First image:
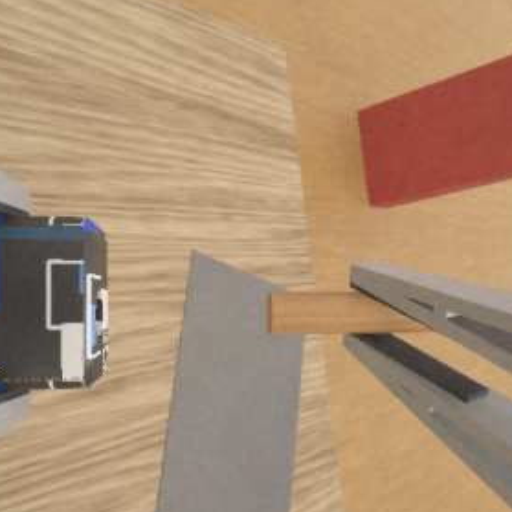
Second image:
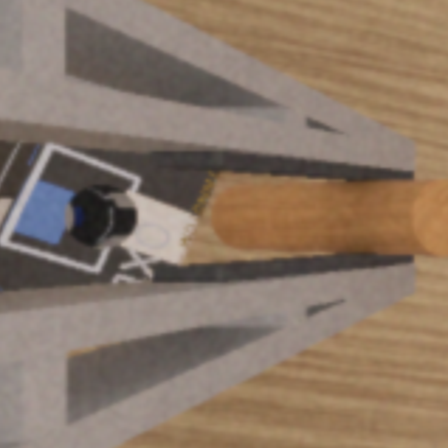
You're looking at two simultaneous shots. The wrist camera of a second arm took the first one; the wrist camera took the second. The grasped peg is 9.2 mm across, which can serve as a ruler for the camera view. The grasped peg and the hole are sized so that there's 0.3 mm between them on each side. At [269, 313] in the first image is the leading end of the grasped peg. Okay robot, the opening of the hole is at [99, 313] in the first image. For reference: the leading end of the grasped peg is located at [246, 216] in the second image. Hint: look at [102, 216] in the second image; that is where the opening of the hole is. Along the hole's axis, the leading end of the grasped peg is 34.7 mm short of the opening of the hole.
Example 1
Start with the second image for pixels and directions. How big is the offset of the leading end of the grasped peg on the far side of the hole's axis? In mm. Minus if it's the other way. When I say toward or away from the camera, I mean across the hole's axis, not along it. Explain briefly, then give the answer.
The second image: tip at [246, 216], hole at [102, 216]
The first image: tip at [269, 313], hole at [99, 313]
Let g be the gap along the axis, d the offset away from the second image's camera, and s the offset downward in the second image
s ≈ 0.0 mm
In the second image it looks 15.2 mm out along the axis: 0.44 g + 0.9 d = 15.2
In the first image it looks 34.3 mm out along the axis: 0.99 g + 0.13 d + 0.05 s = 34.3
Solving: g = 34.7 mm, d = -0.1 mm
So: -0.1
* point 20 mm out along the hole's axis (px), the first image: [199, 313]
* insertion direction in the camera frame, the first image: [-0.98, 0.00, -0.21]
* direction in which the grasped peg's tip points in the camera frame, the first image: [-0.98, 0.00, -0.21]
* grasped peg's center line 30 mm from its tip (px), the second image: [401, 217]
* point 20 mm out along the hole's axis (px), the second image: [181, 216]
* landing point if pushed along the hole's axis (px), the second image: [102, 216]
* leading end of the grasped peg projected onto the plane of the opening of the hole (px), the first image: [99, 313]
